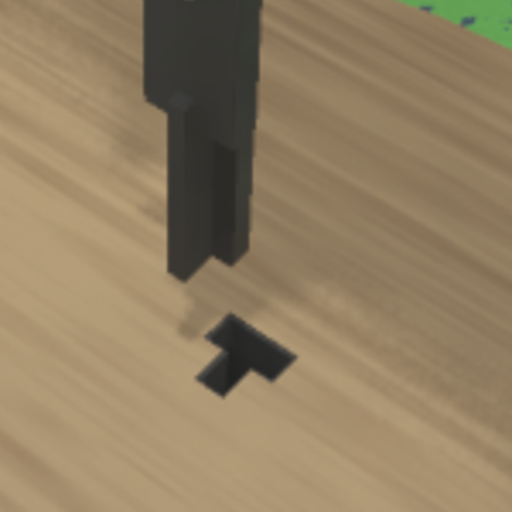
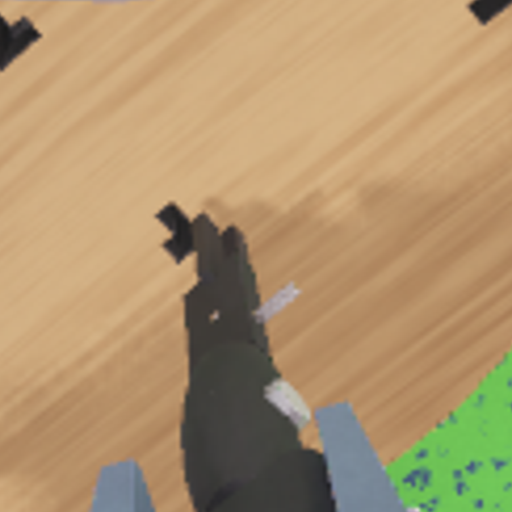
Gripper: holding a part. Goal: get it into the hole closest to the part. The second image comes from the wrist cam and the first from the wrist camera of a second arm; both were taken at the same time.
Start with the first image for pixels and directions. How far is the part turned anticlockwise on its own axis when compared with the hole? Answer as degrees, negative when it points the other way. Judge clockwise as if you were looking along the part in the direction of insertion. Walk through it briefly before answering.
Across its tip, its midline runs from (169, 240) to (227, 274)
Matched to the hole, that would run from (170, 239) to (226, 275)
So it's rolled about 2° anticlockwise
Answer: +2

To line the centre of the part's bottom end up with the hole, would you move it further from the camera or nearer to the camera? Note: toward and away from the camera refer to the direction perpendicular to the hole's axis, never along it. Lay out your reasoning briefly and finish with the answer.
The first image: tip at (197, 257), hole at (236, 361)
The second image: tip at (211, 233), hole at (181, 227)
Let g be the gap along the axis, d the offset away from the first image's camera, and s the offset to the right in the first image
s ≈ -3.3 mm
In the first image it looks 7.9 mm out along the axis: 0.59 g + 0.8 d + 0.01 s = 7.9
In the second image it looks 3.6 mm across the axis (right is positive): 0.96 d - 0.28 s = 3.6
Solving: g = 9.7 mm, d = 2.8 mm
Answer: Nearer

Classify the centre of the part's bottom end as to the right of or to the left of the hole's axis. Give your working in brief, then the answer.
Tip at (197, 257), hole at (236, 361)
Gap along the axis ≈ 9.6 mm
Pushed straight in, it lands at (196, 332)
Its miss has a component of 40.5 px to the left
Scale that way ≈ 12.31 px/mm
Offset = 40.5 / 12.31 = 3.3 mm
Answer: Left
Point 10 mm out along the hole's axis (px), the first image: (239, 283)
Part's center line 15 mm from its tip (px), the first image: (199, 124)
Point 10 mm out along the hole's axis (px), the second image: (183, 254)
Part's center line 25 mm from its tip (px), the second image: (222, 312)
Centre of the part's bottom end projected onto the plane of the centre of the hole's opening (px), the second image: (208, 207)

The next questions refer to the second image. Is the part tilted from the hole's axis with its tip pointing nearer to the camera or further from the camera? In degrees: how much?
0 deg
